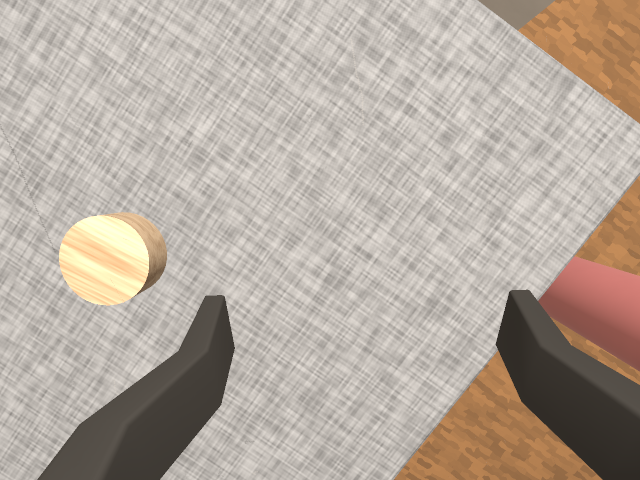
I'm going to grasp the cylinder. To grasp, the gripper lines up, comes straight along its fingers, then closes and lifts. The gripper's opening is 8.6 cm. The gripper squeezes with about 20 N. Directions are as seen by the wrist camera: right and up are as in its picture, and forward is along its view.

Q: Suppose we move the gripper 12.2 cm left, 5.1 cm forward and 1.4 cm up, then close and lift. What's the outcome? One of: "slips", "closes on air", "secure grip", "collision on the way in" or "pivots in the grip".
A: secure grip
